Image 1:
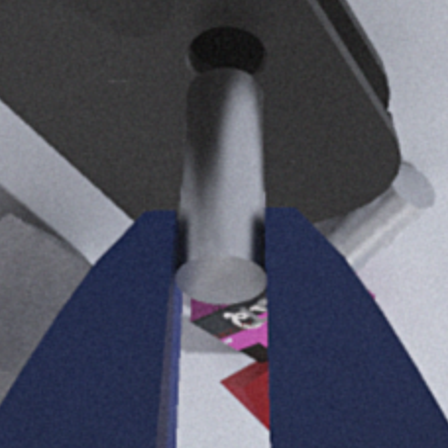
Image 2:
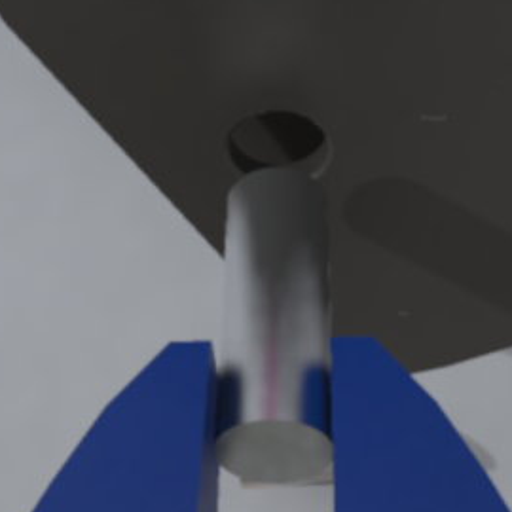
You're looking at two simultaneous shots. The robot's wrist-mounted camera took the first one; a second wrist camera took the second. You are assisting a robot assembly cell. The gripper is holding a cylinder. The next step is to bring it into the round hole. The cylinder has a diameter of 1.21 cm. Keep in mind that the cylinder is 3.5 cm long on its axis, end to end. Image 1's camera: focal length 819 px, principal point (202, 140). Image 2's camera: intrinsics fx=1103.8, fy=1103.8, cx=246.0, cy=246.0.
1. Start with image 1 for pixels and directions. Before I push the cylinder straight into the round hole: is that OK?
Yes. It's lined up and straight, so guide it straight in.
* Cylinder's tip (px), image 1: (224, 95)
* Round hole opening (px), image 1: (225, 57)
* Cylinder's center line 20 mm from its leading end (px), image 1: (222, 192)
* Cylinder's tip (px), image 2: (277, 203)
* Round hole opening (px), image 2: (278, 151)
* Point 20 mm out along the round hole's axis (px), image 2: (276, 271)
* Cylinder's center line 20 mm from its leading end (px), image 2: (275, 334)
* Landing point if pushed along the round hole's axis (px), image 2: (278, 151)
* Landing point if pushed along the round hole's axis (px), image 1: (225, 57)
